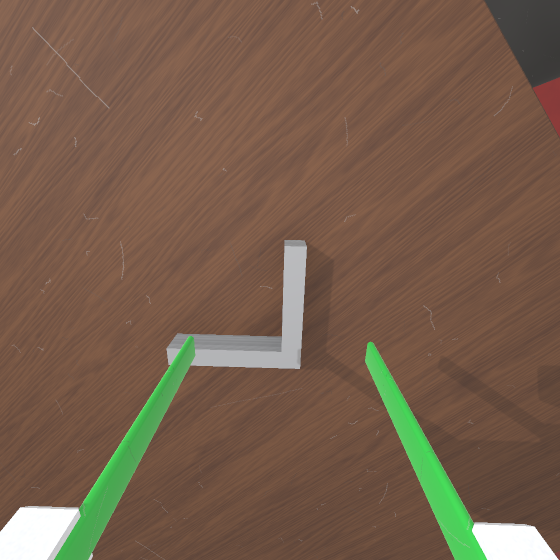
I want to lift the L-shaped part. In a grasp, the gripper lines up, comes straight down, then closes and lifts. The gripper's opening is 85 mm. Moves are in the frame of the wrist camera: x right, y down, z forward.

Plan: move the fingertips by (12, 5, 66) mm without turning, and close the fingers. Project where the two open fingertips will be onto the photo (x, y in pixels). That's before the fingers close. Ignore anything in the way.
(238, 331) and (354, 335)

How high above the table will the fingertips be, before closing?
16 mm

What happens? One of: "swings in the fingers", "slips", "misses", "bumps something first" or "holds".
holds

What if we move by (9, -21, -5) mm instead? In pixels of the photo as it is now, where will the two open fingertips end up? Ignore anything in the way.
(209, 304) and (387, 309)

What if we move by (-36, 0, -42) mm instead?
(53, 375) and (299, 383)

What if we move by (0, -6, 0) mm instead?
(195, 334) and (365, 340)

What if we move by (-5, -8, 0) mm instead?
(184, 329) and (355, 334)
